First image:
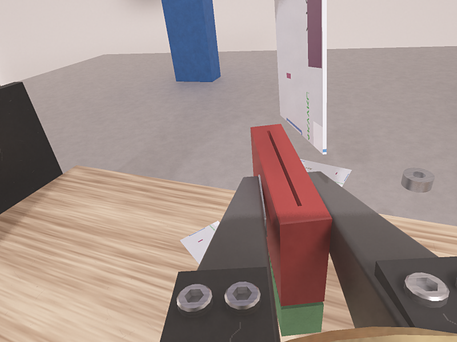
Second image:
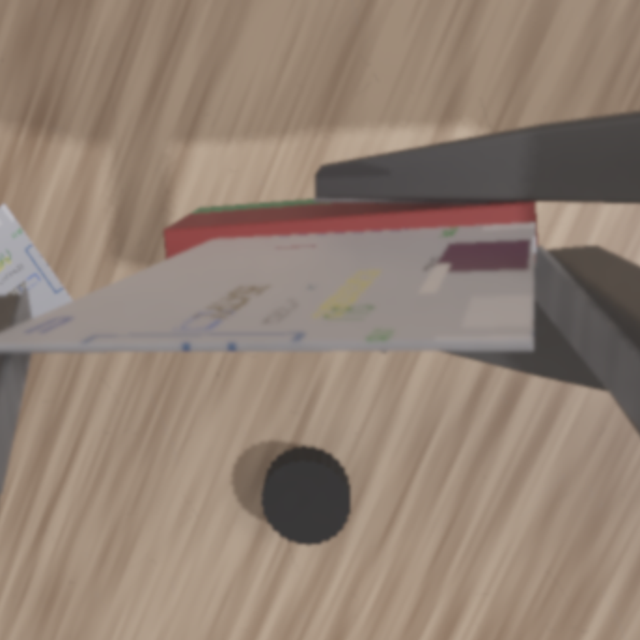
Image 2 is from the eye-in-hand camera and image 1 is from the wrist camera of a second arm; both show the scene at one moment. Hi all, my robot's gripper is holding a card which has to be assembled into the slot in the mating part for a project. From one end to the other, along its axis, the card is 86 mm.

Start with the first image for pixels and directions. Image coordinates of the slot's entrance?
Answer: (280, 160)

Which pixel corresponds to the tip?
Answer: (297, 130)

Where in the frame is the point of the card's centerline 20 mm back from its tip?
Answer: (295, 66)

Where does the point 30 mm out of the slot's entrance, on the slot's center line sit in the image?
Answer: (279, 76)

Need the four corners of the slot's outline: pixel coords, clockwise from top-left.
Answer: (267, 131), (269, 131), (301, 203), (296, 204)

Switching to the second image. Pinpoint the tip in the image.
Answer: (364, 234)

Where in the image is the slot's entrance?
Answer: (344, 254)

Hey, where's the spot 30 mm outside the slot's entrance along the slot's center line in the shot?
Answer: (345, 279)

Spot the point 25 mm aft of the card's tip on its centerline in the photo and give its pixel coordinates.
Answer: (338, 254)

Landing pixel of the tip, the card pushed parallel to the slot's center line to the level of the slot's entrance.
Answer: (363, 226)

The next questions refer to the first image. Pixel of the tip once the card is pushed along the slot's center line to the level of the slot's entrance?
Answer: (296, 163)

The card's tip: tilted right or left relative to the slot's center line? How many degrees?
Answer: 3 deg right

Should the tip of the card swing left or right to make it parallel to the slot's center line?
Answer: left

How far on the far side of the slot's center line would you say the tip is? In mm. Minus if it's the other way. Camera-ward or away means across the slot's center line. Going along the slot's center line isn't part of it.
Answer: -2.5

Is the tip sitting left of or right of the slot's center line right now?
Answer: right

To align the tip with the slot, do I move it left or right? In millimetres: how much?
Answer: 5.7 mm left

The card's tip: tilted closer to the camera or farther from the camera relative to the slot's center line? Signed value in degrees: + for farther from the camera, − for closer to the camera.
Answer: -10

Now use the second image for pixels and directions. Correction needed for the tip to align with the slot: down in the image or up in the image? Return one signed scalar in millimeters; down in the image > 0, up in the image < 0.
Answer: 5.3

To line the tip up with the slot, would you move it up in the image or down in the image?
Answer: down
